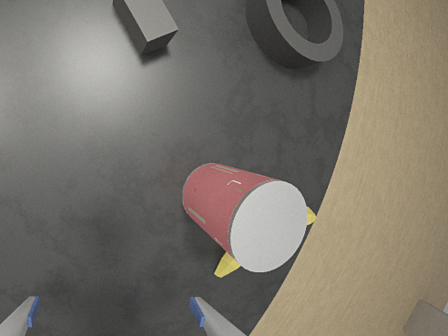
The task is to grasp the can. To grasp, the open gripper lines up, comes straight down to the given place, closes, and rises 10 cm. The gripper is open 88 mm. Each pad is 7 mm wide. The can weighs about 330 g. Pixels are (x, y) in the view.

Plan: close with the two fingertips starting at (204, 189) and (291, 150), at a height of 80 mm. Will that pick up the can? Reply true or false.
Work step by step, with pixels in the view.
Way in: clear.
The fingers overlap it by 42 mm from their tips.
They only catch its edge, so the first finger pushes it aside.
Answer: false
